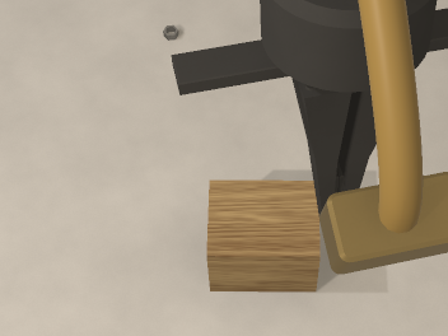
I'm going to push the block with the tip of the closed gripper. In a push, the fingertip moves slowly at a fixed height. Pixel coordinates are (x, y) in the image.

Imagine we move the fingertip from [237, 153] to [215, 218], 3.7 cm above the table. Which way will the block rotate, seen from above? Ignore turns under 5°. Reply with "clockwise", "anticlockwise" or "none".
anticlockwise
